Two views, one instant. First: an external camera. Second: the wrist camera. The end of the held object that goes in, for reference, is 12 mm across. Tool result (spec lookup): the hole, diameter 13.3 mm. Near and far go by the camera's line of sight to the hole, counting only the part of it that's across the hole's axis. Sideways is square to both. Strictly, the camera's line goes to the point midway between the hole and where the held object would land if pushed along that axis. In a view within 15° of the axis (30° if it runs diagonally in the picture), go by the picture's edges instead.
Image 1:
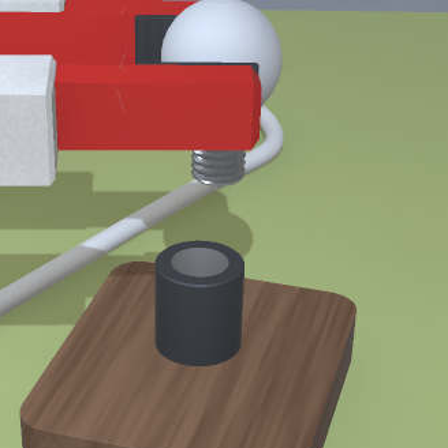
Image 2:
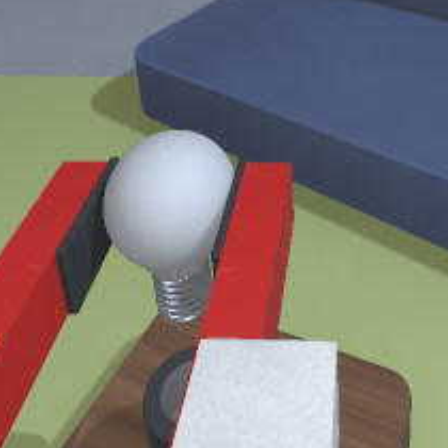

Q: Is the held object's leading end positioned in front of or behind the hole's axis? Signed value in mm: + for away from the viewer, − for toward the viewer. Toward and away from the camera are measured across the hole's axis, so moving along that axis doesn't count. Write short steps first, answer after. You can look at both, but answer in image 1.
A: Image 1: lower end at (218, 175), hole at (199, 262)
Image 2: lower end at (185, 299), hole at (191, 389)
Let g be the gap along the axis, d the offset away from image 1's camera, and s the offset to the right in image 1
s ≈ 3.5 mm
In image 1 it looks 19.3 mm out along the axis: 0.86 g + 0.51 d = 19.3
In image 2 it looks 1.3 mm across the axis (right is positive): -0.9 d + 0.44 s = 1.3
Solving: g = 22.3 mm, d = 0.3 mm
=> 0.3
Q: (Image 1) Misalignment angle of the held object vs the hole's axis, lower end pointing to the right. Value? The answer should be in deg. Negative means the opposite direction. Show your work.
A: Lower end at (218, 175)
30 mm back along its center line: (221, 45)
If it were straight, that would be at (221, 45)
The difference has a component of 0.0 px to the left
At about 4.81 px/mm, that's 0.0 / 4.81 = 0.0 mm
Its top leans asin(0.0 / 30) = 0° that way
=> 0
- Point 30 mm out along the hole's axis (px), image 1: (202, 143)
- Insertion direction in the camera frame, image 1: [-0.03, 0.83, 0.55]
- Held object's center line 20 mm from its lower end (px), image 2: (175, 224)
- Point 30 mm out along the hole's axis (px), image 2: (177, 286)
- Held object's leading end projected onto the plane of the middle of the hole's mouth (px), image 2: (195, 373)
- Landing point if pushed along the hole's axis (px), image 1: (215, 261)
